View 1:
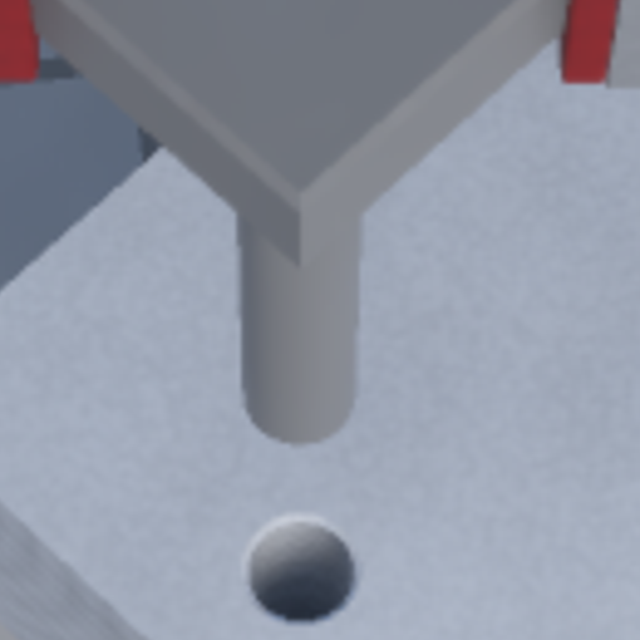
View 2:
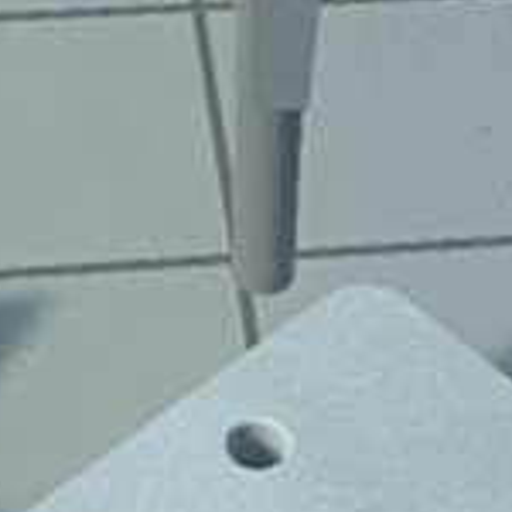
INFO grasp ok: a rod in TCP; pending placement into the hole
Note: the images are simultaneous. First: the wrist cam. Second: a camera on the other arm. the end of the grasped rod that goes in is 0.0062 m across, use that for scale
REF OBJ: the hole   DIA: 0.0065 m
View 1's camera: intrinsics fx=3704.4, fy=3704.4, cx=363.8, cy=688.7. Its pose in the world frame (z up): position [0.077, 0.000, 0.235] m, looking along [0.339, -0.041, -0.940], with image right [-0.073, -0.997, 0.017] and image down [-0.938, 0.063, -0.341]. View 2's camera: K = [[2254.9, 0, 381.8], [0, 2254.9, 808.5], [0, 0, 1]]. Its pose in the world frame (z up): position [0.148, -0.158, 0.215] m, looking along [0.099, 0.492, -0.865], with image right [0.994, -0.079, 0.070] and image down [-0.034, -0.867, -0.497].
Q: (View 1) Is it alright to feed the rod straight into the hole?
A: Yes. It's lined up and straight, so guide it straight in.
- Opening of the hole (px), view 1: (301, 569)
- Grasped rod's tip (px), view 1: (299, 393)
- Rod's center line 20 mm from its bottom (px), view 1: (299, 223)
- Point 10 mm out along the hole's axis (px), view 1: (301, 505)
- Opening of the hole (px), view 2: (257, 443)
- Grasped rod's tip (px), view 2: (262, 272)
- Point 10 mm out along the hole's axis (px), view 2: (259, 381)
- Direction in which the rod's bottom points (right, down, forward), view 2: [-0.07, 0.50, 0.86]
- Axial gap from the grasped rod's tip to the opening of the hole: 25.8 mm
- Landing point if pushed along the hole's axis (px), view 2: (257, 442)
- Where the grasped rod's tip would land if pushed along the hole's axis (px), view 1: (299, 569)
